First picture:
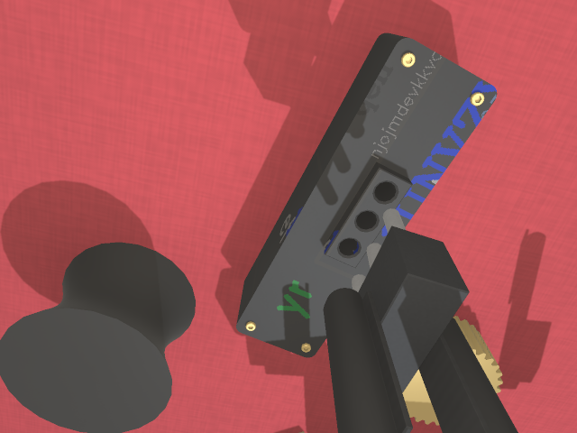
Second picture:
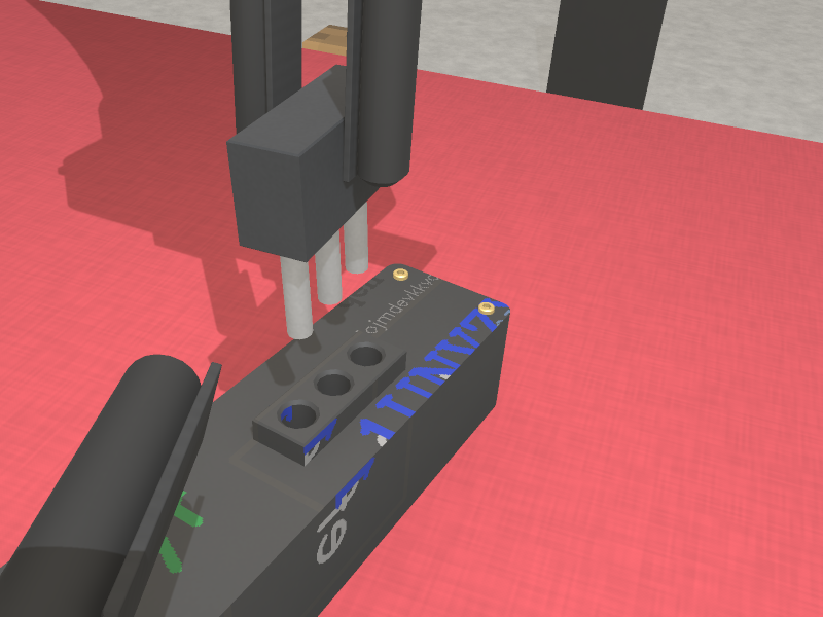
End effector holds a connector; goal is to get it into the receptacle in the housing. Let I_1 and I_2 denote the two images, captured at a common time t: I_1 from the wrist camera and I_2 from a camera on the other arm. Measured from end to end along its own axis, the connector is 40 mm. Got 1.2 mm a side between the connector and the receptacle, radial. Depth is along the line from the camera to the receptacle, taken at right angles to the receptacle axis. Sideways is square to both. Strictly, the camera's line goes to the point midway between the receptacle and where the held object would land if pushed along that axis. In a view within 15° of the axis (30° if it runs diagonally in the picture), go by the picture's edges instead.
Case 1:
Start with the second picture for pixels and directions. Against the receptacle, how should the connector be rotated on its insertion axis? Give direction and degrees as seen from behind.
Clockwise 8.8°

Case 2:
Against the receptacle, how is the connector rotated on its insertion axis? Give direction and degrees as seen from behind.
Anticlockwise 8.8°

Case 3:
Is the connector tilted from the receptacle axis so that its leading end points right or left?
right

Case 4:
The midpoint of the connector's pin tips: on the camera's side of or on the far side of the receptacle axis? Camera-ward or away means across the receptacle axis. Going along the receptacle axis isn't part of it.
far side

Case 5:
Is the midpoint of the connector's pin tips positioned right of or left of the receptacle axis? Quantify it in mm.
1 mm left
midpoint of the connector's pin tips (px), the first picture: (374, 249)
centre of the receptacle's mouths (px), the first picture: (366, 221)
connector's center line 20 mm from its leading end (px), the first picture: (384, 291)
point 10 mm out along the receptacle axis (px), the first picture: (371, 235)
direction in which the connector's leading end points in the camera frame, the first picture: [0.06, -0.46, 0.89]
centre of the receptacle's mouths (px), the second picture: (333, 382)
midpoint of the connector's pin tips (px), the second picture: (330, 297)
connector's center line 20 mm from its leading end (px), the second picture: (325, 209)
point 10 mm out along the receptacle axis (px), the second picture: (334, 344)
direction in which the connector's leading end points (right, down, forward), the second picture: [-0.01, 0.81, 0.59]
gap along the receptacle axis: 21 mm
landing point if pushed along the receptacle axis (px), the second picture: (329, 378)
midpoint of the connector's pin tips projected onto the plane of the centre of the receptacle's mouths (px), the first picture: (363, 218)
